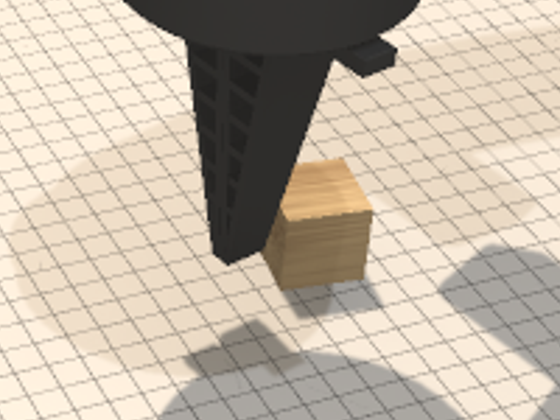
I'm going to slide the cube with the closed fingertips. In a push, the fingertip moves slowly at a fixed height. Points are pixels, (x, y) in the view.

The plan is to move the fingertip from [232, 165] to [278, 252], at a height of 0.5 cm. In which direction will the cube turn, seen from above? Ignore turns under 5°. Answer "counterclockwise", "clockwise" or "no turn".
counterclockwise
